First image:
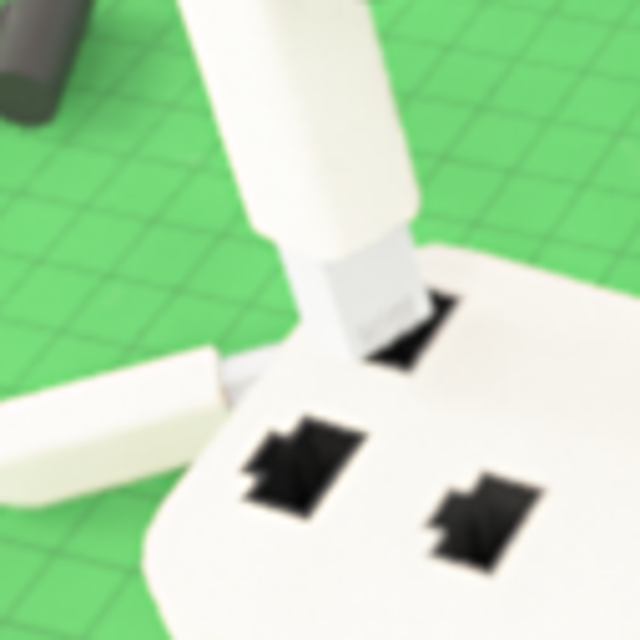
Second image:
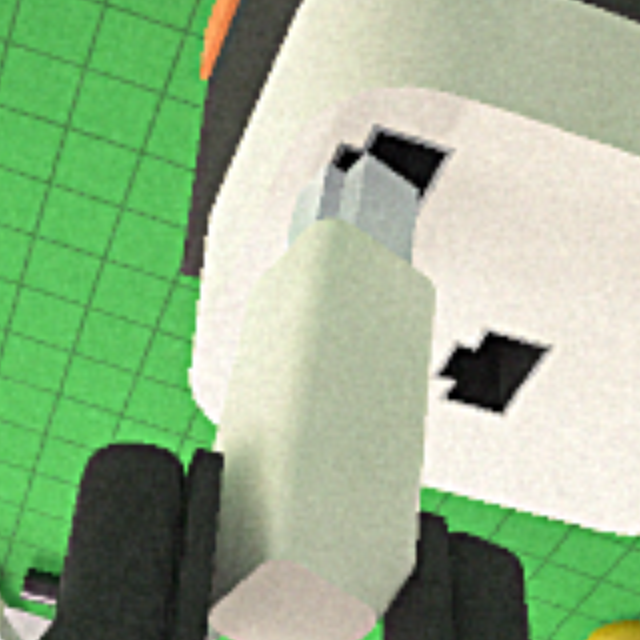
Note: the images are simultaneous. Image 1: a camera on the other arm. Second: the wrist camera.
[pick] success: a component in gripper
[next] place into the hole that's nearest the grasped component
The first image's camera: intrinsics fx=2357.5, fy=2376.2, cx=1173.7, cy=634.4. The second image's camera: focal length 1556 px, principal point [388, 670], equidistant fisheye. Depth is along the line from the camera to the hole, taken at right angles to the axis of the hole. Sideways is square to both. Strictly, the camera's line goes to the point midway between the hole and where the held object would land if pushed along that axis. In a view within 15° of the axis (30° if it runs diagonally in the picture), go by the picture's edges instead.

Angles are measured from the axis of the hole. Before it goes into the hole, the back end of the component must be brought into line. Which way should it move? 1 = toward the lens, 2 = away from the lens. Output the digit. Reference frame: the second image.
2
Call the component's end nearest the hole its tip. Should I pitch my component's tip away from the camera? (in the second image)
No.
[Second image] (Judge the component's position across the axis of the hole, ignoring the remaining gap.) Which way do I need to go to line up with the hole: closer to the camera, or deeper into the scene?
Closer to the camera.
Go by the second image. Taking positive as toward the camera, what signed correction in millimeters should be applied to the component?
+2 mm
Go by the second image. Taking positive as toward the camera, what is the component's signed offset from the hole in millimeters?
-2 mm
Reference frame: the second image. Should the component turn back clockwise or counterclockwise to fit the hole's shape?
counterclockwise
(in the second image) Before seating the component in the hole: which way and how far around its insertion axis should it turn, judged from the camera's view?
counterclockwise 17.3°
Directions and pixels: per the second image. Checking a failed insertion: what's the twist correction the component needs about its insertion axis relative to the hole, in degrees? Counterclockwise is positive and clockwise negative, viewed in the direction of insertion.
17.3°
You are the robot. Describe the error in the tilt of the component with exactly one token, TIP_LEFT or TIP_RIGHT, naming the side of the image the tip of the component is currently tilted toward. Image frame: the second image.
TIP_RIGHT
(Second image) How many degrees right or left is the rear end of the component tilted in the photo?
3.7° left.
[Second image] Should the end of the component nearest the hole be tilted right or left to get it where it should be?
left
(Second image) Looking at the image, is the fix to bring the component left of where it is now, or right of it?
The fix is to bring it right.
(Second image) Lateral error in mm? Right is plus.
-3 mm
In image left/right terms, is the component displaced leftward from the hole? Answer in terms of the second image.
Yes
